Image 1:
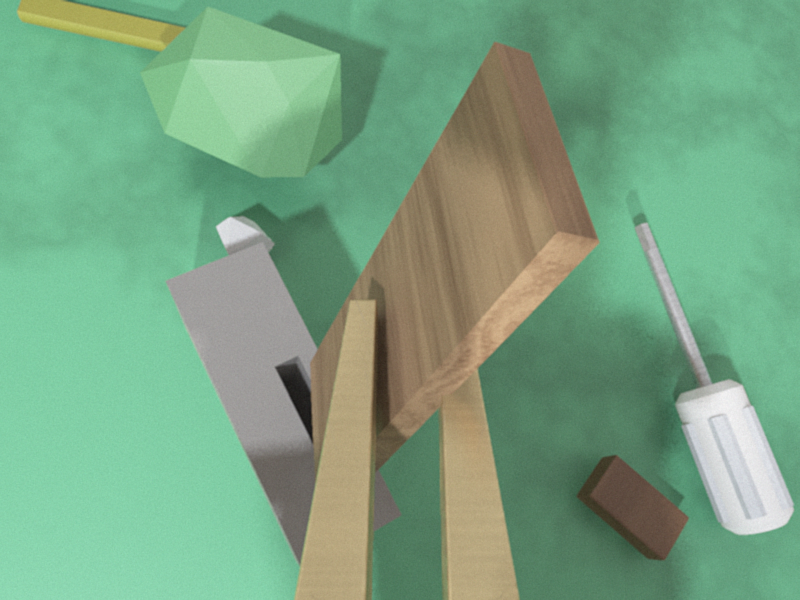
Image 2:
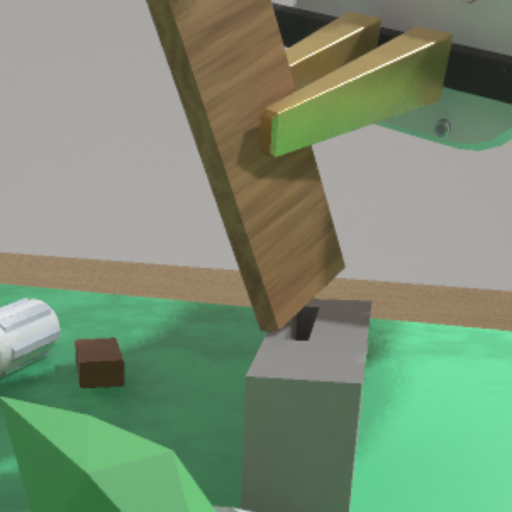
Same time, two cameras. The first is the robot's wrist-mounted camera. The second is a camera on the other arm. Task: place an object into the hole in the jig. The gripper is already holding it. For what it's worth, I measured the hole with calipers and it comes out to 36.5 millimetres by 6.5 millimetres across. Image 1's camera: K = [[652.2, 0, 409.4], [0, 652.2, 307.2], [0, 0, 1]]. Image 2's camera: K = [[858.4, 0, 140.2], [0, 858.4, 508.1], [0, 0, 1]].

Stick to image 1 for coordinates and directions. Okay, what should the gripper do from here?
Tilt the object's tail end 11.9° left and 17.6° down in the image, pivoting on its tip. Roll it 27.0° counterclockwise, as seen from its tail end. Shift the object 1.1 mm left and 1.8 mm up in the image. Then slide it straight in.
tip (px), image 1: (325, 430)
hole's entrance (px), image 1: (318, 426)
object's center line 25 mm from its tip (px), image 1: (360, 381)
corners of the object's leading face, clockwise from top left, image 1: (309, 363), (333, 365), (342, 506), (315, 506)
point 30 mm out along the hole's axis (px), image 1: (330, 407)
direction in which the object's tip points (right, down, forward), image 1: [-0.39, 0.55, 0.74]
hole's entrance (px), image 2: (302, 322)
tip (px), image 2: (304, 298)
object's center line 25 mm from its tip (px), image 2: (277, 212)
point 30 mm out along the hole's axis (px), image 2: (310, 209)
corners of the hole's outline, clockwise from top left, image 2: (297, 305), (320, 306), (308, 341), (283, 339)
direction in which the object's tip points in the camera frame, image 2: [0.38, 0.79, 0.49]
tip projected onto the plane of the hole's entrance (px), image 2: (303, 320)
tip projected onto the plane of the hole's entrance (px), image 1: (323, 433)
